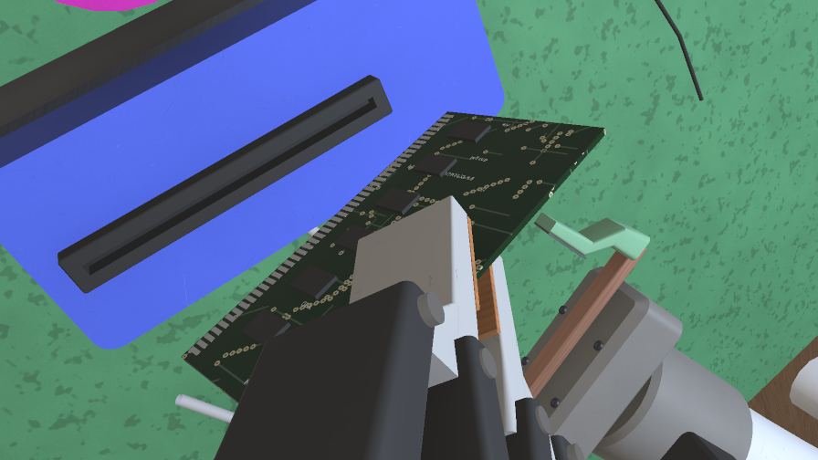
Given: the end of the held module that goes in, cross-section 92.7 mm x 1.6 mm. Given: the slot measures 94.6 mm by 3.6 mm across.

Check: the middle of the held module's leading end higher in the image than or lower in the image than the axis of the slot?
Higher

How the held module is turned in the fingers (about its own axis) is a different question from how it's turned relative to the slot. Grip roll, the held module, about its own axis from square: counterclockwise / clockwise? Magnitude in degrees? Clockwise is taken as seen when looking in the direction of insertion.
11.8° clockwise

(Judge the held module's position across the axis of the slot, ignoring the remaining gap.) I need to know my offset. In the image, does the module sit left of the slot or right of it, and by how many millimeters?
Right of it, 13 mm

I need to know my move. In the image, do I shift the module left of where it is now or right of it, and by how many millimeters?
Left of it, 13 mm

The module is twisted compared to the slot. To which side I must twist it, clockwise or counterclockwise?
Clockwise

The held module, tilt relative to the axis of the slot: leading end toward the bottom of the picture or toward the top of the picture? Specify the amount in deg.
6.5° down

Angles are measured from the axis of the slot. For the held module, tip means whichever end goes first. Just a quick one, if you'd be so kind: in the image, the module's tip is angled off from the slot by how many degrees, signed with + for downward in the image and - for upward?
+6.5°

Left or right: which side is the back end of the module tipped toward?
Right

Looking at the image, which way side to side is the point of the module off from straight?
Left
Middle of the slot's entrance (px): (238, 181)
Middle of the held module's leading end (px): (331, 220)
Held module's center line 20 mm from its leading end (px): (385, 238)
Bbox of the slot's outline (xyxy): [83, 97, 375, 274]
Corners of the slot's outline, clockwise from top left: (83, 265), (371, 97), (375, 107), (91, 274)
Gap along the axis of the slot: 41 mm
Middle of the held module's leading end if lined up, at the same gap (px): (279, 236)
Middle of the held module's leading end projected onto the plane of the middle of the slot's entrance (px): (282, 170)
